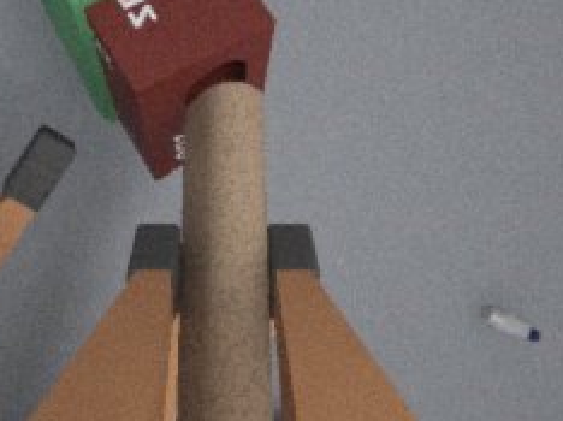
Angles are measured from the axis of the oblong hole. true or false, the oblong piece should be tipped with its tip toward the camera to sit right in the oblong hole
true
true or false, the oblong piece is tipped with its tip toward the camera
false
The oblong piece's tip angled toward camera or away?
away
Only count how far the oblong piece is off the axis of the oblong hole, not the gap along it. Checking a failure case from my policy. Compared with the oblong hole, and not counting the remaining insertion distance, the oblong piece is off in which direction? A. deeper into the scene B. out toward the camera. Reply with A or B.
B
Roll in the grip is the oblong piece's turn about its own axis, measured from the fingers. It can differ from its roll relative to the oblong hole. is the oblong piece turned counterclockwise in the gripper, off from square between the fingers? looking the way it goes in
no
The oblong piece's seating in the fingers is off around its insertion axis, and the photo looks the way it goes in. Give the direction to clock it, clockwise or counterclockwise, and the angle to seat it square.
counterclockwise, 32°
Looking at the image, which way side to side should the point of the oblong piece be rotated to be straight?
Left
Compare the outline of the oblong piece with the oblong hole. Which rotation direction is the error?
Clockwise
